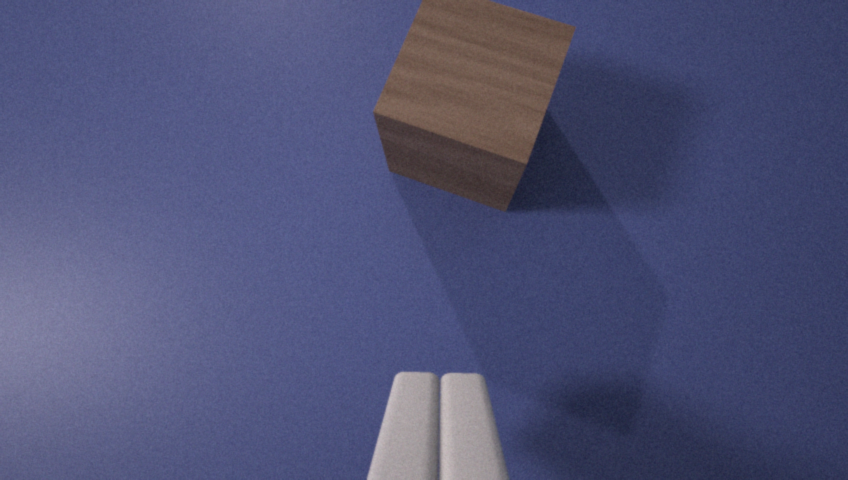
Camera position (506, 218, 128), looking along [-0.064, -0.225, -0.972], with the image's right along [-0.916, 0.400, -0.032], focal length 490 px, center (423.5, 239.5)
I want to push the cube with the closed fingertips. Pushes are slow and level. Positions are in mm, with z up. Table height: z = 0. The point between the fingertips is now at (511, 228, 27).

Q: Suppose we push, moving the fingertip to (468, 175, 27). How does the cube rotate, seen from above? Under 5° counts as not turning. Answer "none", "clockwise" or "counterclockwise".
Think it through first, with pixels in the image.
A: The push goes from (439, 415) to (518, 106).
In the image, it goes mostly up.
The center of mass is at (471, 107). Projected to the push's height, it's at (473, 86).
The push's line passes right of the center of mass.
Pushing up, right of the center of mass, turns it counterclockwise.
Answer: counterclockwise

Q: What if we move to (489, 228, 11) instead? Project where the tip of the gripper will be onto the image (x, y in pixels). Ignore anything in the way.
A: (527, 366)

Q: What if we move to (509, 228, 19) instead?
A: (447, 407)

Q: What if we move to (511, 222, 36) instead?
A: (425, 389)
